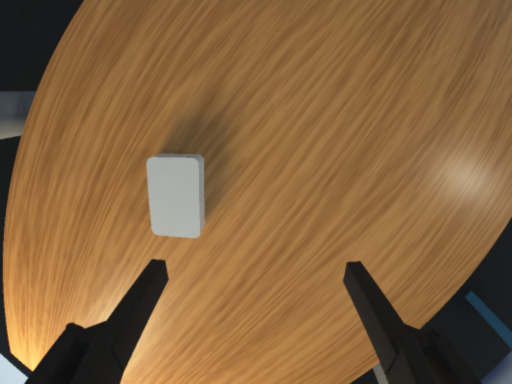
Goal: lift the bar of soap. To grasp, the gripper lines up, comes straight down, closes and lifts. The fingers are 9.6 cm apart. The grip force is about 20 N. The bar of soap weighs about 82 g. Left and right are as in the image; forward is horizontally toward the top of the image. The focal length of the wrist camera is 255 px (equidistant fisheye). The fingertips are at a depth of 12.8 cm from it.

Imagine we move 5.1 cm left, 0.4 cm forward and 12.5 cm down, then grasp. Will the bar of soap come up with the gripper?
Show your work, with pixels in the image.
Open fingertips: (159, 195) and (253, 196)
Their height above the table: 1.6 cm
Way in: a finger hits the bar of soap at (148, 190).
Answer: No

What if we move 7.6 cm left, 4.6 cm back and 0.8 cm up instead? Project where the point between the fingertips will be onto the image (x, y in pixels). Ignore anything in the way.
(136, 331)

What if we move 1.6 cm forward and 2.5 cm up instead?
(255, 277)

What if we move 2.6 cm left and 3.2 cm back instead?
(212, 316)

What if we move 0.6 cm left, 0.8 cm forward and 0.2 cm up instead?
(244, 263)
